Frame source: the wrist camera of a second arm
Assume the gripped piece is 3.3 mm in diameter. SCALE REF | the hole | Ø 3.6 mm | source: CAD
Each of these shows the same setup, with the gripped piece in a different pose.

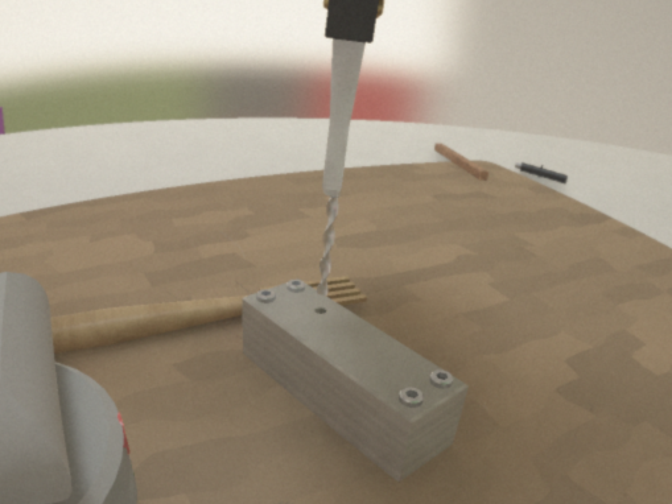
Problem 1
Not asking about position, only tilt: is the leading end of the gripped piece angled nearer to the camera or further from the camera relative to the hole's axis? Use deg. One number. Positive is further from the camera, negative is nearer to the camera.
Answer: -1
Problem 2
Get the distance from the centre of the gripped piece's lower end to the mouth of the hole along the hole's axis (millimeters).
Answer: 10.9

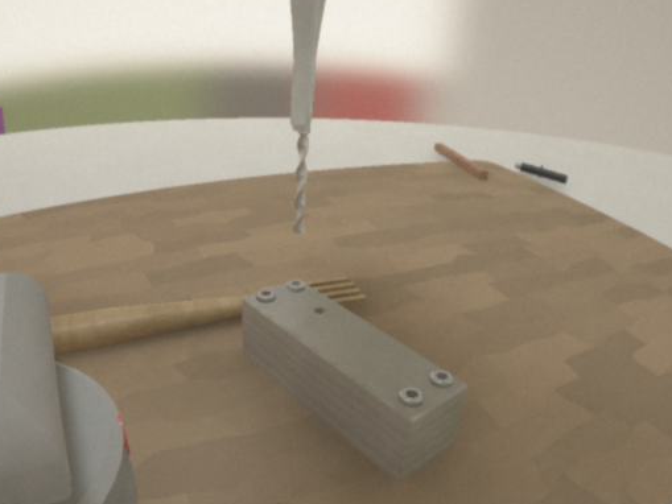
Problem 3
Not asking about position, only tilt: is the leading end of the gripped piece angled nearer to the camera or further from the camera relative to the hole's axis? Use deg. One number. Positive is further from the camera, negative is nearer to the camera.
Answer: 0
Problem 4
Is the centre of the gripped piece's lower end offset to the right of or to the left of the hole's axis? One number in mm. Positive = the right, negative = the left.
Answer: -7.8
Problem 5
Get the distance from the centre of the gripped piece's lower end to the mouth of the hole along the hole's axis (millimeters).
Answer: 25.2

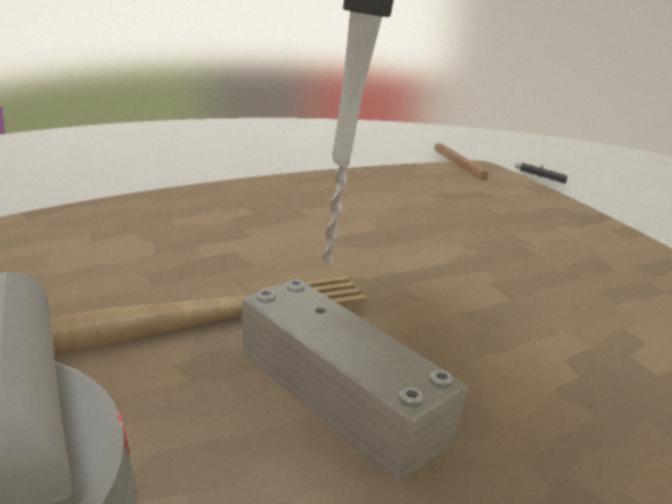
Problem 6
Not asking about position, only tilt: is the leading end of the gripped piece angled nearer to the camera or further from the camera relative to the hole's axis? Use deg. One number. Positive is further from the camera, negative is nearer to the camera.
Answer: 3
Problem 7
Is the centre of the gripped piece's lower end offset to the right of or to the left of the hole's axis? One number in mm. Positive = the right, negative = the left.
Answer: 0.8
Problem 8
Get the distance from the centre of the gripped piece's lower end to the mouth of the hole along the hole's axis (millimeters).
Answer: 18.5
